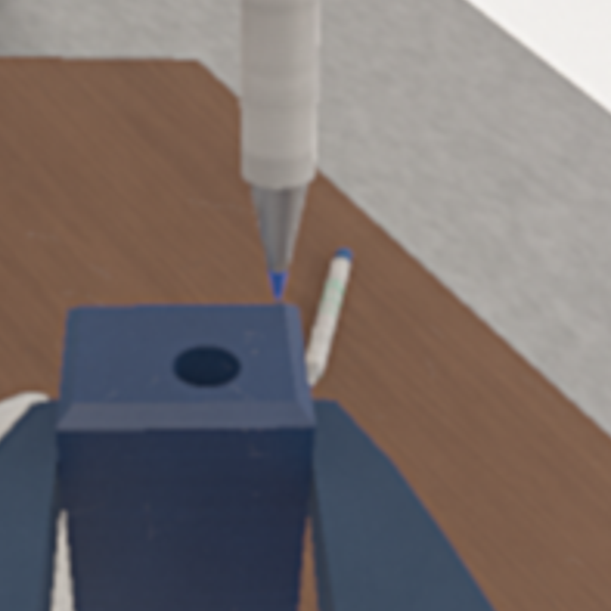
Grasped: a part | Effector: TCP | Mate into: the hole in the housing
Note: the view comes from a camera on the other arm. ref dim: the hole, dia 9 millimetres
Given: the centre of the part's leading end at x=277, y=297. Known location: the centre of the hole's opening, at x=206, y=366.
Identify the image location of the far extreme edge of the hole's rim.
x=208, y=345
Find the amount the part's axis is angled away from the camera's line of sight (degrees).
57.5
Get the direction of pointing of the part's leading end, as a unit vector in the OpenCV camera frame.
[0.05, 0.78, 0.62]
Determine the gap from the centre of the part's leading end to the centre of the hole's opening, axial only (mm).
11.2
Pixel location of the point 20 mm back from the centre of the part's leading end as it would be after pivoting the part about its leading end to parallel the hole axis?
x=286, y=150
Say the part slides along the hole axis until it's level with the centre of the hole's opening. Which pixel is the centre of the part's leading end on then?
x=273, y=369
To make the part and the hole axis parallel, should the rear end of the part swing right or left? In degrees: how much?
2.4° right
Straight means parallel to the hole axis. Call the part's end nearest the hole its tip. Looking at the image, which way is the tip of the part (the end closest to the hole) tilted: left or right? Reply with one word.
right
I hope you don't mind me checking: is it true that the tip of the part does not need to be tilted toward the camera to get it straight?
Yes
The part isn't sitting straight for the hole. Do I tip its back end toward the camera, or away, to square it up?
Toward
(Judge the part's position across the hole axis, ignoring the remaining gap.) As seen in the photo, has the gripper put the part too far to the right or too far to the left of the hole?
It has put it too far to the right.
